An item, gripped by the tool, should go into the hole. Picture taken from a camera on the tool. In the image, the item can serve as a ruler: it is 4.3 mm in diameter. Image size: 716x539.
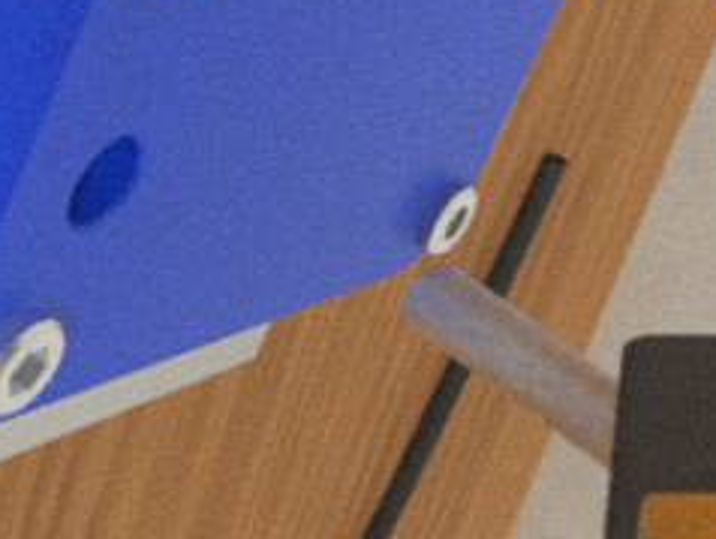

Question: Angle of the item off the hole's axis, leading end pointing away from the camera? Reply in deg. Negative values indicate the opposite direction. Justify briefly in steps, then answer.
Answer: If it were straight, the item would be seen about 72° from end-on
It's seen about 52° from end-on
Its rear end leans 72 - 52 = 20° nearer to the camera, so its leading end points further from the camera
So: 20

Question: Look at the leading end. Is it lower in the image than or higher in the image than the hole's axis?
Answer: Higher

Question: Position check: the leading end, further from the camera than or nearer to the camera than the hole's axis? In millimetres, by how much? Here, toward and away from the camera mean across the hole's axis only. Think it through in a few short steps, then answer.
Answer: Leading end at (431, 295), hole at (107, 183)
Gap along the axis ≈ 18.9 mm
Pushed straight in, it lands at (173, 136)
Its miss has a component of 27.5 px further from the camera
Scale that way ≈ 7.7 px/mm
Offset = 27.5 / 7.7 = 3.6 mm
So: Further, 3.6 mm
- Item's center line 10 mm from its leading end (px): (548, 378)
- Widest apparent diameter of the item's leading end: 74 px
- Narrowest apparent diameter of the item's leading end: 45 px
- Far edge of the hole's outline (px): (127, 195)
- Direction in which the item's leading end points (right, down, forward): [-0.74, -0.41, 0.53]
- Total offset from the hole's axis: 5.6 mm
